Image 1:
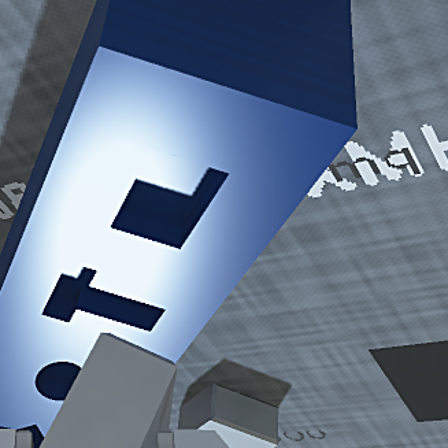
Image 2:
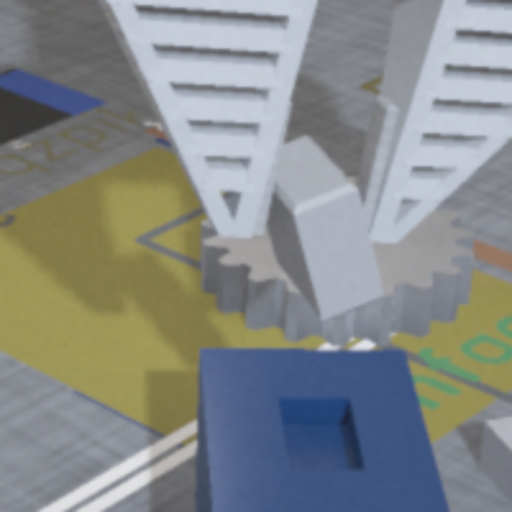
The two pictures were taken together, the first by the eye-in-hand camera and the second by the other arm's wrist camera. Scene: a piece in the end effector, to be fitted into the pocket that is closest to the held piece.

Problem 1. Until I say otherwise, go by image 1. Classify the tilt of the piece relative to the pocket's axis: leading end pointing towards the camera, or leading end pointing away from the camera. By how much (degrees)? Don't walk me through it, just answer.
1° towards

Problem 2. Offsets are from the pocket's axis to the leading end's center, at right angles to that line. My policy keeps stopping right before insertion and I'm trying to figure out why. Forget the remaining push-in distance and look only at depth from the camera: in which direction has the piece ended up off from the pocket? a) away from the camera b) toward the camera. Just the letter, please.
a

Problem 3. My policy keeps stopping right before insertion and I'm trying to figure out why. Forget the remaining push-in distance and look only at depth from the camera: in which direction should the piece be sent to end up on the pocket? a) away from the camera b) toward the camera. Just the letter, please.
b

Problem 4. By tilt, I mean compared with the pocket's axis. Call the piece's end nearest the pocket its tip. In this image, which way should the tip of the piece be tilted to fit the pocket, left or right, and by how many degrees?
Left, 17 degrees

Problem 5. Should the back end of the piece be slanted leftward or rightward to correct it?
It should be slanted rightward.

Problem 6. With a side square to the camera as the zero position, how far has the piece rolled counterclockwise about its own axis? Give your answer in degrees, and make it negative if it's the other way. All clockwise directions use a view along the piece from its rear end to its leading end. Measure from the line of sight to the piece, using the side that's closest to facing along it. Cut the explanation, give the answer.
10

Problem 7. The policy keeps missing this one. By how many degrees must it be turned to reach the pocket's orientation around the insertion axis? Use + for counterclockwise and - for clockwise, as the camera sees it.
-16°
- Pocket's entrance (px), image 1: (166, 202)
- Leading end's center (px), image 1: (138, 380)
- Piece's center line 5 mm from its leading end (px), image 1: (122, 415)
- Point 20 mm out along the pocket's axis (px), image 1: (150, 323)
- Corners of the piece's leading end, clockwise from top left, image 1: (109, 332), (172, 361), (165, 424), (108, 397)
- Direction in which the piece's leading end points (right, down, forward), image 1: [0.45, -0.63, 0.63]
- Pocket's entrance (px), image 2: (320, 432)
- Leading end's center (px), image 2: (330, 283)
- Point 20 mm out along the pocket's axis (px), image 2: (327, 321)
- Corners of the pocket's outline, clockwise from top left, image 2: (278, 397), (349, 398), (365, 469), (289, 469)
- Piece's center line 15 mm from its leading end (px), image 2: (308, 200)
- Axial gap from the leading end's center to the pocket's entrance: 27.5 mm
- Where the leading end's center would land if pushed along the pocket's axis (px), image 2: (320, 437)
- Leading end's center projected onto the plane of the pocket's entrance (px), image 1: (162, 207)
